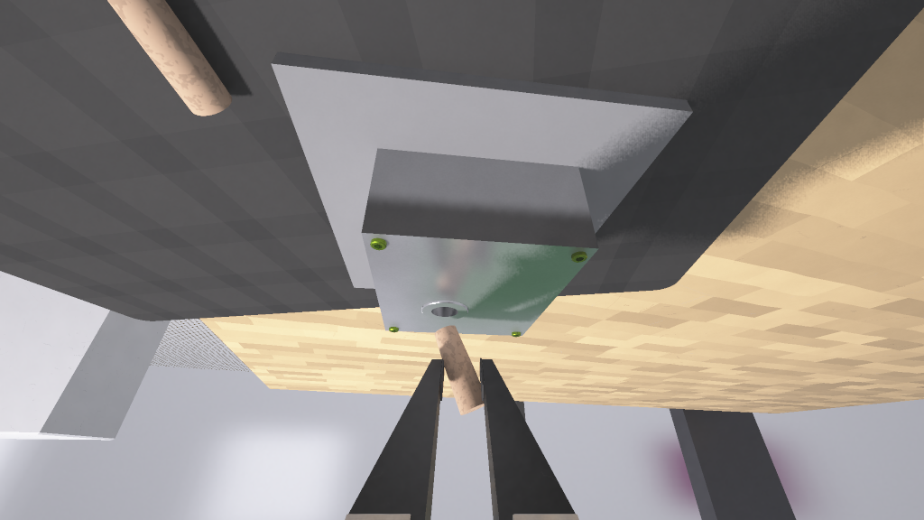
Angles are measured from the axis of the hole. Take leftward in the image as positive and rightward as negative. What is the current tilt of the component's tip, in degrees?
22°
